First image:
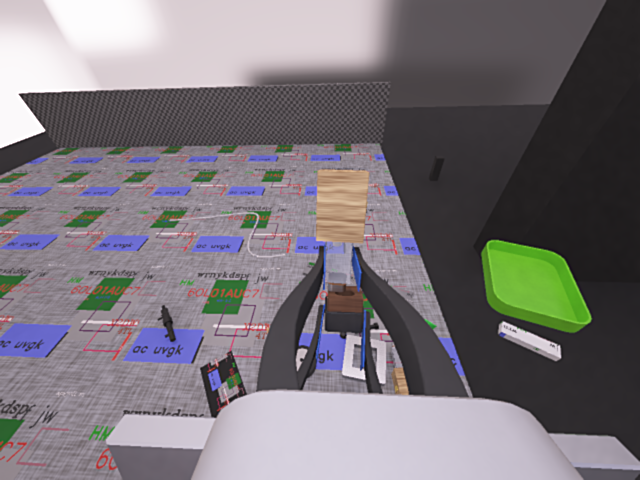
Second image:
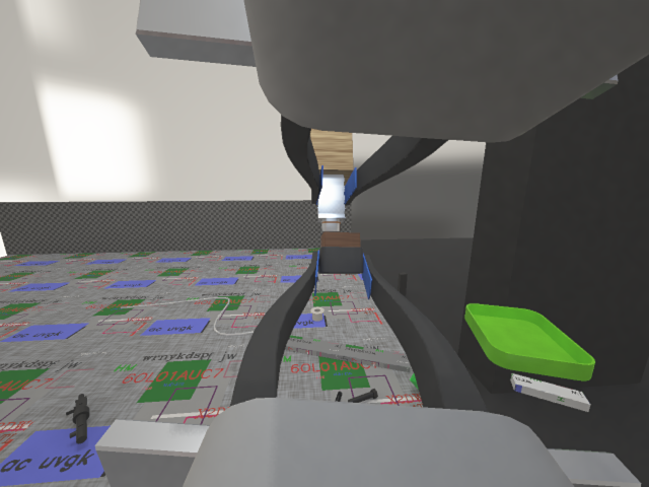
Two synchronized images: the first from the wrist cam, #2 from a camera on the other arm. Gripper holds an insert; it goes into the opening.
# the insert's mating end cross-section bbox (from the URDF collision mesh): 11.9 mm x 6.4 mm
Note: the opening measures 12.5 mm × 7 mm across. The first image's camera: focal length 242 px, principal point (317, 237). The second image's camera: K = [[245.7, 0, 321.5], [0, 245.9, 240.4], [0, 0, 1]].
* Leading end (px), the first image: (336, 289)
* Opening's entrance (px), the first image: (344, 292)
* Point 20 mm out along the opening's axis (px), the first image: (346, 264)
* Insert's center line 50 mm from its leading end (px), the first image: (340, 214)
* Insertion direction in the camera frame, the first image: [-0.02, 0.94, 0.33]
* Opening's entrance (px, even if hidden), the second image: (339, 235)
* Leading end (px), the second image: (331, 232)
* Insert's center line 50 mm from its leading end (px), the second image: (330, 159)
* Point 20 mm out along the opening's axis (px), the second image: (339, 204)
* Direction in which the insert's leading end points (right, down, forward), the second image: [0.00, 0.98, -0.20]
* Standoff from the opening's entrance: 2 mm
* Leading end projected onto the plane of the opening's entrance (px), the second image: (331, 235)
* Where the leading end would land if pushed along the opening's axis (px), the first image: (336, 292)
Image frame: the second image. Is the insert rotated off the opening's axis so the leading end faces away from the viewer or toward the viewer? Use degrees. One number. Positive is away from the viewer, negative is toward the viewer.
-2
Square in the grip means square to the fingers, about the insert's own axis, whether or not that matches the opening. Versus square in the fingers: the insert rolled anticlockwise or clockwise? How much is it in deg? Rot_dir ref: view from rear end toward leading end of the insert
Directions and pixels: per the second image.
Clockwise, 4°
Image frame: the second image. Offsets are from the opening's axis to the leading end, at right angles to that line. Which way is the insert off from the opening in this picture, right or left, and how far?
Left, 5 mm
